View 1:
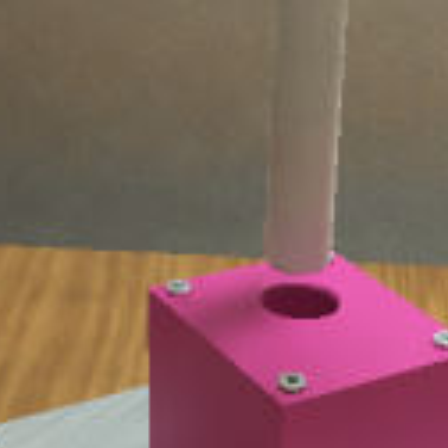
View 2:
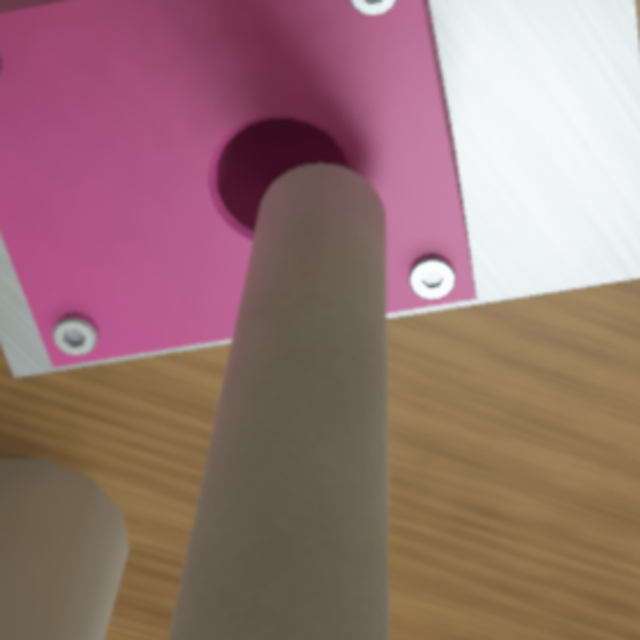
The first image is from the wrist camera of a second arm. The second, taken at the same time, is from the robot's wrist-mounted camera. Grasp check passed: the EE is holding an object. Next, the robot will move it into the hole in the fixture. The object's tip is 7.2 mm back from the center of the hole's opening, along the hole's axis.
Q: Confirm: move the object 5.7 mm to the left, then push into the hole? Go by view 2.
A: Yes. It's already straight, so go ahead.
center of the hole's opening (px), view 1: [300, 300]
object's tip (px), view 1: [297, 262]
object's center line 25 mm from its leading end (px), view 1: [302, 162]
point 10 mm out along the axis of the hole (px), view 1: [302, 261]
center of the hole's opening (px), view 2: [282, 183]
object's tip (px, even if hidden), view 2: [323, 217]
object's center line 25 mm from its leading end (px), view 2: [310, 337]
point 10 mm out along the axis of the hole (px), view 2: [275, 221]
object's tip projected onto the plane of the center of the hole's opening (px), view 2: [326, 189]
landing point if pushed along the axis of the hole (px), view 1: [295, 289]
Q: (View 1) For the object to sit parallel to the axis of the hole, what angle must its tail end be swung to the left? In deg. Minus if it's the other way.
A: 0
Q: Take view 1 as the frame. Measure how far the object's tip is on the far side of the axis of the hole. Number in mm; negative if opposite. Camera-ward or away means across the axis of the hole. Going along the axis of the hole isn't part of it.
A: 5.6
